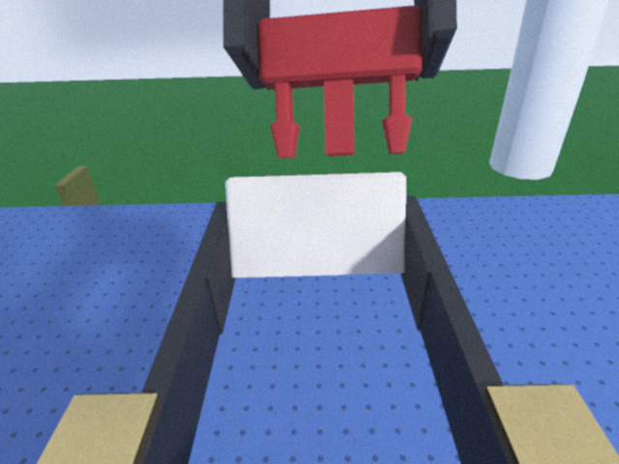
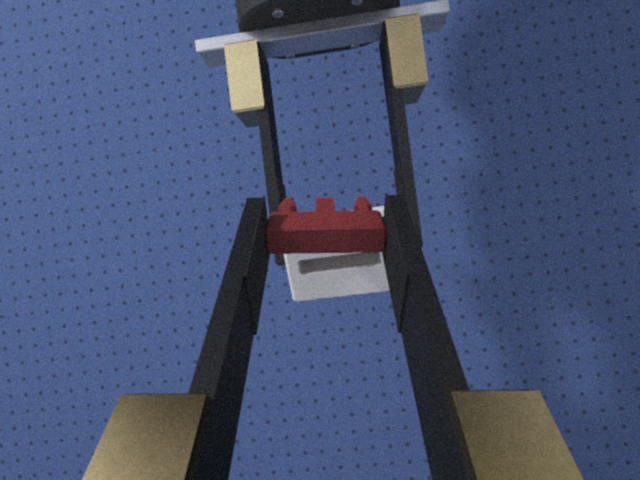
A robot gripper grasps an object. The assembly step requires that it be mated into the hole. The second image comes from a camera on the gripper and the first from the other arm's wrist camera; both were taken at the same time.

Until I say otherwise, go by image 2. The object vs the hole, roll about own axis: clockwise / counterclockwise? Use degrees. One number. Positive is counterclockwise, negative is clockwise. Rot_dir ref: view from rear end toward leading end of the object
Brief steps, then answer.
Across its leading end, its midline runs from [284, 206] to [365, 204]
Matched to the hole, that would run from [285, 210] to [365, 200]
So it's rolled about 7° clockwise
=> -7
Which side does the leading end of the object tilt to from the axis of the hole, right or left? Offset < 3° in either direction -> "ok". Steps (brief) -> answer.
Leading end at [325, 205]
30 mm back along its center line: [325, 238]
If it were straight, that would be at [325, 238]
The difference has a component of 0.0 px right
At about 3.18 px/mm, that's 0.0 / 3.18 = 0.0 mm
Its rear end leans asin(0.0 / 30) = 0° that way
=> ok
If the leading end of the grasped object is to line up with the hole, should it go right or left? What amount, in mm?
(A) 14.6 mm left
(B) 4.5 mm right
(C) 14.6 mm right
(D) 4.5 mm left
B
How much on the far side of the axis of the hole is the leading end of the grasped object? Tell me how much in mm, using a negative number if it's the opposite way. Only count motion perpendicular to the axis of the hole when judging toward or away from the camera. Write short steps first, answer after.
Image 2: leading end at [325, 205], hole at [339, 262]
Image 1: leading end at [340, 155], hole at [327, 174]
Let g be the gap along the axis, d the offset away from image 2's camera, and s the offset to the right in image 2
s ≈ -4.5 mm
In image 2 it looks -22.4 mm out along the axis: 0.48 g + 0.88 d + 0.02 s = -22.4
In image 1 it looks 4.7 mm out along the axis: 1.0 g = 4.7
Solving: g = 4.7 mm, d = -27.9 mm
=> -27.9
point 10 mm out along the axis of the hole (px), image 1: [327, 143]
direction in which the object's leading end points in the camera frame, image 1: [0.03, 0.99, 0.14]
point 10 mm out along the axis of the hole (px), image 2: [340, 274]
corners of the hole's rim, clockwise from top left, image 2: [297, 260], [380, 250], [381, 265], [300, 275]
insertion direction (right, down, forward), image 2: [0.01, -0.42, 0.91]
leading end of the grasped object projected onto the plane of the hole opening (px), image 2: [325, 201]
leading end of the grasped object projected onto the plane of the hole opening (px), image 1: [340, 173]
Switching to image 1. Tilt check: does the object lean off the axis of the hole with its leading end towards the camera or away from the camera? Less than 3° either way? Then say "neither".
neither
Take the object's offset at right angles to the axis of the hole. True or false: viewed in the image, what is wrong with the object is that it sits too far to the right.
True
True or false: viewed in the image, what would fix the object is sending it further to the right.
False
